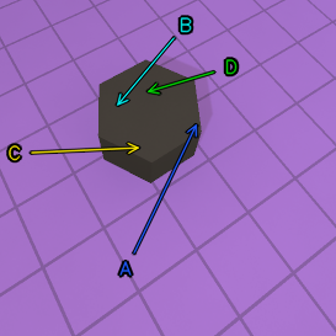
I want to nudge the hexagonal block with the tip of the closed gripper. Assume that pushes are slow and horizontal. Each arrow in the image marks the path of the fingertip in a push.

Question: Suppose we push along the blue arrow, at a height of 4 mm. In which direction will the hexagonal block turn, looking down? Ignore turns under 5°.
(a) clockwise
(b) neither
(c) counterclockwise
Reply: c
